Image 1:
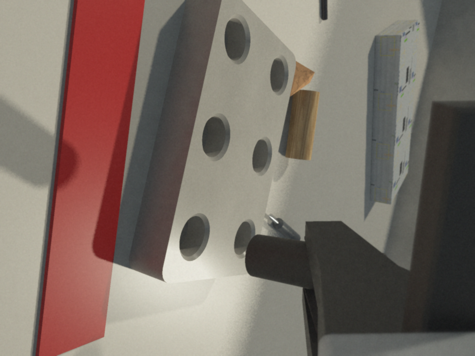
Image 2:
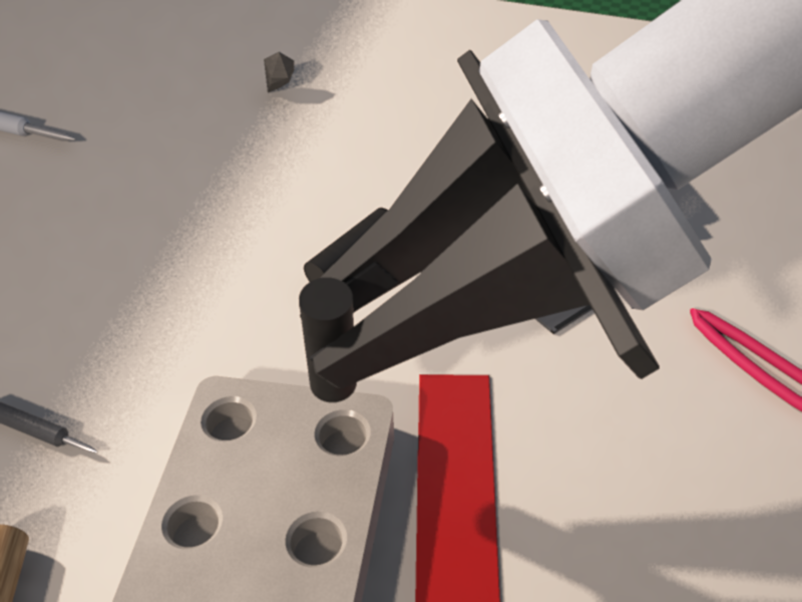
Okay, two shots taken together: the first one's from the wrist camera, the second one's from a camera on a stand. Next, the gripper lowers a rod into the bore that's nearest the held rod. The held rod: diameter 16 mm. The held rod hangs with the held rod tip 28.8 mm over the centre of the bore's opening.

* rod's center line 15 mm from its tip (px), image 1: (291, 261)
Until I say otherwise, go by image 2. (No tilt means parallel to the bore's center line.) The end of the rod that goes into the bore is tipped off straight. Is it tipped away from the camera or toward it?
away
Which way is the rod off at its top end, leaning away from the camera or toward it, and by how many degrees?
Toward the camera, 6°
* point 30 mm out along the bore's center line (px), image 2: (336, 380)
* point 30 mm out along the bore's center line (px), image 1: (257, 255)
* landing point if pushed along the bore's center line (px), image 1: (196, 237)
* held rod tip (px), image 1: (256, 255)
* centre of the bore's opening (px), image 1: (195, 237)
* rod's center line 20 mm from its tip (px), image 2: (330, 349)
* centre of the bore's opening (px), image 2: (342, 432)
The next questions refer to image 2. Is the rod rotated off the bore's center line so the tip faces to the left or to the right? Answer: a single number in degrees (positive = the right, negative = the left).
-1
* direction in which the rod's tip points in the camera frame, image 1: [-0.83, -0.05, 0.55]
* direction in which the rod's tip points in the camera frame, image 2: [-0.01, 0.60, 0.80]
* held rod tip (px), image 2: (333, 382)
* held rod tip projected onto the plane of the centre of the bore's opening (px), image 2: (339, 431)
